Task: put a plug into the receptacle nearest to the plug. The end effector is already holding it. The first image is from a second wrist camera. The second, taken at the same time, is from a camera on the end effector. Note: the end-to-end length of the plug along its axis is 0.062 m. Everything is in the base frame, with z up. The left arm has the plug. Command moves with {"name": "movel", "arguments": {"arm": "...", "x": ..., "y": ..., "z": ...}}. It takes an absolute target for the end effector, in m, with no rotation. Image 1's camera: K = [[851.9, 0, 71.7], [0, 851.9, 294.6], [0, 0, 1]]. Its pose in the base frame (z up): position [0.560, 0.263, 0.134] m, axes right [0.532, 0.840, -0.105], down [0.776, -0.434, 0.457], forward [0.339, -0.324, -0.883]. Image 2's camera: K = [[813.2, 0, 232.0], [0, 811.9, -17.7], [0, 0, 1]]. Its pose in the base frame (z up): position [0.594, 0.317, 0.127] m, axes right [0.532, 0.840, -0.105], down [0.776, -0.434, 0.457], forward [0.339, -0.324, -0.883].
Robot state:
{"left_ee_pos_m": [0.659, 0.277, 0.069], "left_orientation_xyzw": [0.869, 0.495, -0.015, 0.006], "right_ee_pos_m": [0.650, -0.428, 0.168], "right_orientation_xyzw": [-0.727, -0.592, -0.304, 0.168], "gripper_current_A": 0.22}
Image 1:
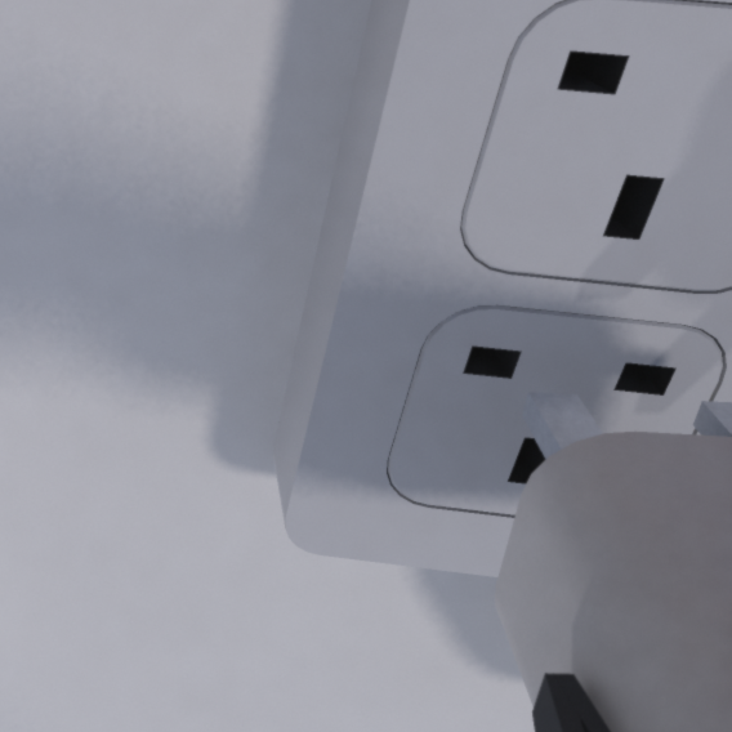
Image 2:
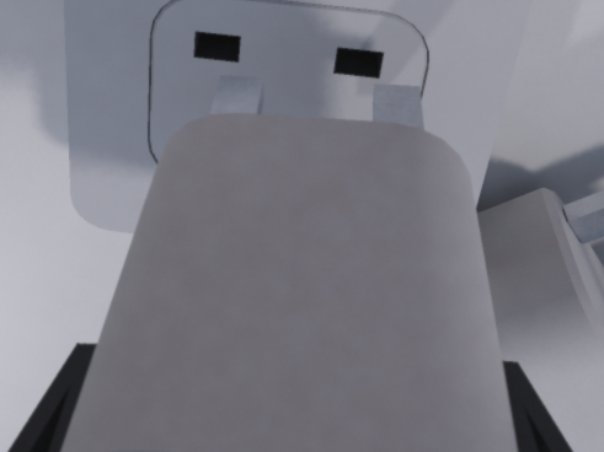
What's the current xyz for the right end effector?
[0.650, -0.428, 0.168]
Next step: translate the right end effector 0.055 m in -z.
{"name": "movel", "arguments": {"arm": "right", "x": 0.650, "y": -0.428, "z": 0.113}}
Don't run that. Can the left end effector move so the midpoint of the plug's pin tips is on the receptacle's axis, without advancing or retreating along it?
{"name": "movel", "arguments": {"arm": "left", "x": 0.656, "y": 0.272, "z": 0.069}}
